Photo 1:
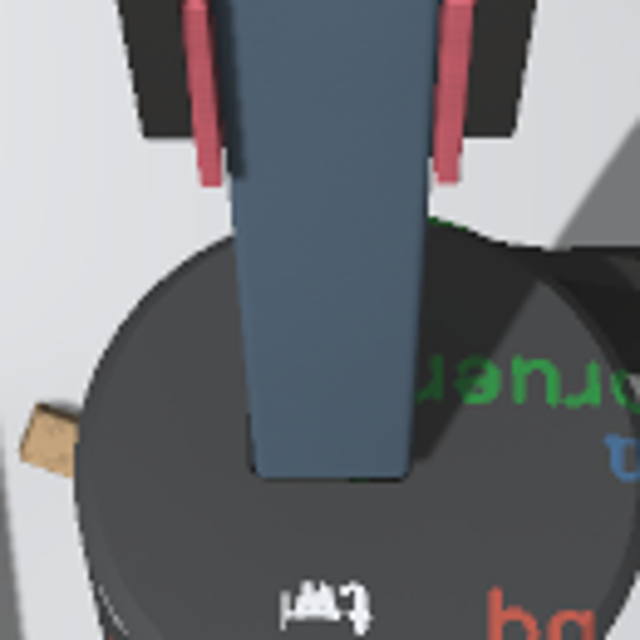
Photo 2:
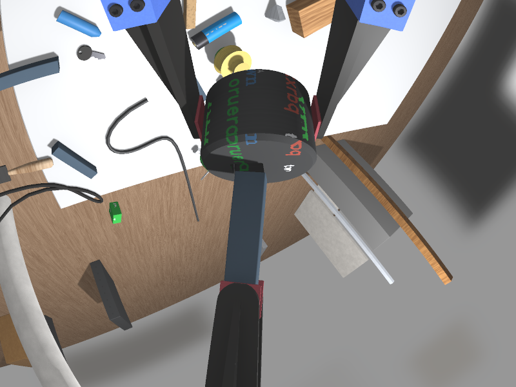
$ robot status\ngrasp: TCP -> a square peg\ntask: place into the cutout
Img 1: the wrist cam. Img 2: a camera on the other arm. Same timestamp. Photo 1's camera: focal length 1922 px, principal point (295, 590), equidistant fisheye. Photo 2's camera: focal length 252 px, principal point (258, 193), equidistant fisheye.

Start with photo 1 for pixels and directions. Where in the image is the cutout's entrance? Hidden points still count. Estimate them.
(330, 404)
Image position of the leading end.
(332, 408)
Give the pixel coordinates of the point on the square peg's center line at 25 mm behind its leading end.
(330, 282)
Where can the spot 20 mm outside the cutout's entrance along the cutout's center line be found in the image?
(342, 326)
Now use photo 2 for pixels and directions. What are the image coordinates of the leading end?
(251, 176)
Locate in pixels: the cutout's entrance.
(247, 169)
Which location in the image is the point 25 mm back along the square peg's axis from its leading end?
(247, 221)
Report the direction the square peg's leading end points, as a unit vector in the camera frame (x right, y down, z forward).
[0.09, -0.97, 0.21]
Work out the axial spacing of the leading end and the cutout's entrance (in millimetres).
4.0 mm
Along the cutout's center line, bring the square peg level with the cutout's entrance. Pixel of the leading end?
(251, 169)
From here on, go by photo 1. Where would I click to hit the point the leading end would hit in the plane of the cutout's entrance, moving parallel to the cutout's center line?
(330, 422)
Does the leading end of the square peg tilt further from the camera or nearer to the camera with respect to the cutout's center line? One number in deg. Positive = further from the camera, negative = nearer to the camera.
-5
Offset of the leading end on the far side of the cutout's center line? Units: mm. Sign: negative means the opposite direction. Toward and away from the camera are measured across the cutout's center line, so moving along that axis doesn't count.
-2.1
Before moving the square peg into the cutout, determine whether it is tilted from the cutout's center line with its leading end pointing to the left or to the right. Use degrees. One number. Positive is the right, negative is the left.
4
